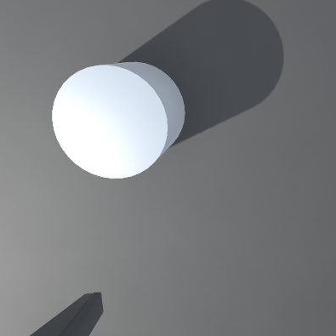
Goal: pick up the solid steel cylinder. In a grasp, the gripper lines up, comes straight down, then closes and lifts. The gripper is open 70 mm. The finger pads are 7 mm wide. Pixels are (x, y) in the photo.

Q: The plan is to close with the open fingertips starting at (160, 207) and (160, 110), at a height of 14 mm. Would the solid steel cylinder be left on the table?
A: Yes
